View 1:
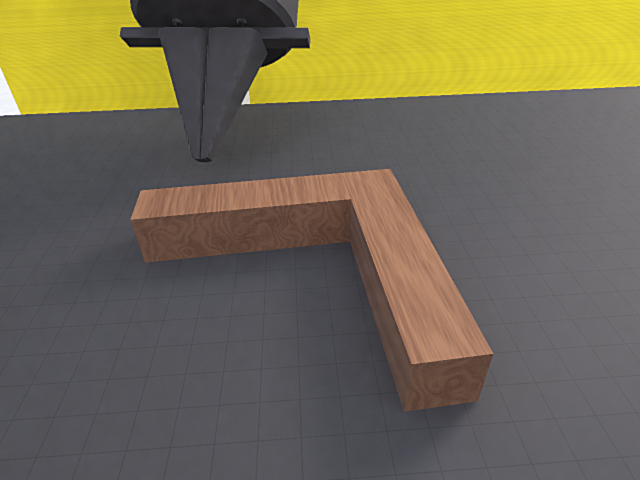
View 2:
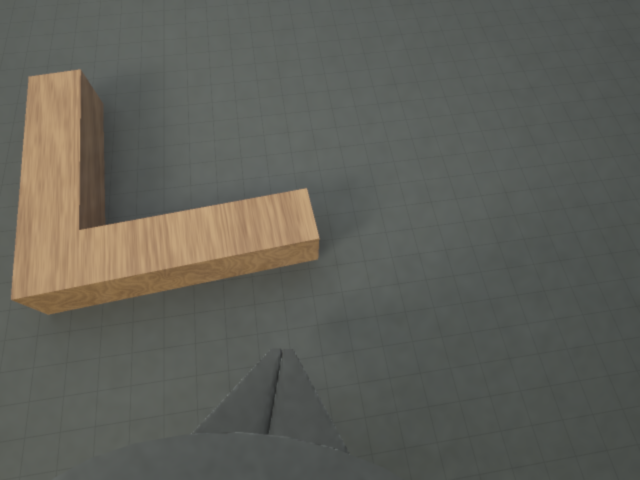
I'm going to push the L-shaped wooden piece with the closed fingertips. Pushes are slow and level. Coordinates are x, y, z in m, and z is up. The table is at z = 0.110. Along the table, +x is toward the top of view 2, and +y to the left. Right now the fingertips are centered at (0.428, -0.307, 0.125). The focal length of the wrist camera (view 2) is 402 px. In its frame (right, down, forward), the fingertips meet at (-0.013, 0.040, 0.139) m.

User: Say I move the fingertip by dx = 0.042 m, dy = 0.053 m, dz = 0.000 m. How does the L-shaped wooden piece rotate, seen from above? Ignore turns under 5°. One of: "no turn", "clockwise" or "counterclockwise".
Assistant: no turn

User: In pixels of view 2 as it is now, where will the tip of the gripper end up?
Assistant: (148, 242)

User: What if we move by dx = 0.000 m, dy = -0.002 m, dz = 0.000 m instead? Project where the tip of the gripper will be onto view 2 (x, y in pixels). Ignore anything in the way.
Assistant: (288, 355)

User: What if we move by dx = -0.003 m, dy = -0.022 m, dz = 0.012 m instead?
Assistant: (349, 359)

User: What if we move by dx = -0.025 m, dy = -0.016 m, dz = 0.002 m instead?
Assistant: (330, 437)
